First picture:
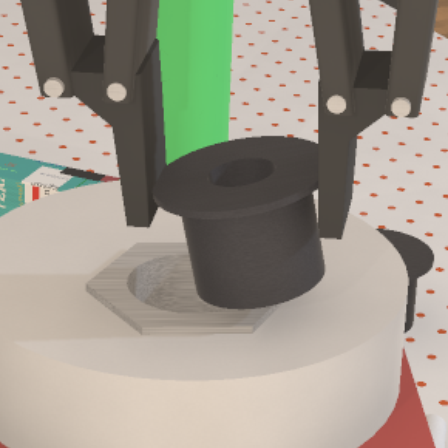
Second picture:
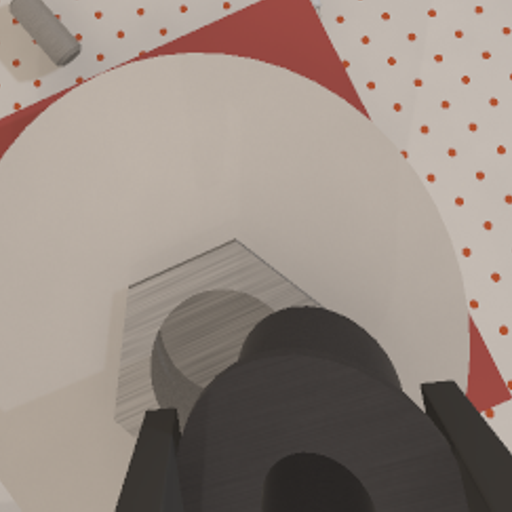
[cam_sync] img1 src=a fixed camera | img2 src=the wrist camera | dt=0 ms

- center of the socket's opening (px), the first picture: (192,282)
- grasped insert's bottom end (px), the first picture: (260,277)
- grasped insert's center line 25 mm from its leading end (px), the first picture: (244,189)
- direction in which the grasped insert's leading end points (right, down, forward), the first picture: [0.12, 0.90, 0.42]
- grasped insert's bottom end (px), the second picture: (316,391)
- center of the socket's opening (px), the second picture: (225,370)
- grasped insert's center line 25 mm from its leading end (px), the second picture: (318,489)
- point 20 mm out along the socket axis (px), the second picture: (229,431)
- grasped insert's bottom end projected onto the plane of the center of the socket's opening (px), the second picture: (311,376)
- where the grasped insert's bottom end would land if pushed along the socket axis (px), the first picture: (259,296)
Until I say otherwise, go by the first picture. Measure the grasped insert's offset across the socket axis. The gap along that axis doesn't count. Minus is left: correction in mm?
-17.3 mm
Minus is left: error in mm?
17.3 mm
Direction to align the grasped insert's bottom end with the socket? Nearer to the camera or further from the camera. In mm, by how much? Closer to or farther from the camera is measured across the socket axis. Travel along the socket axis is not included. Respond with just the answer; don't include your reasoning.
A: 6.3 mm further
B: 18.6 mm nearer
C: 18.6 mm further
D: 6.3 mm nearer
A
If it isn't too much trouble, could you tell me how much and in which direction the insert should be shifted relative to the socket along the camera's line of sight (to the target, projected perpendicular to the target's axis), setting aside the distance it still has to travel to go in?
6.3 mm away from the camera
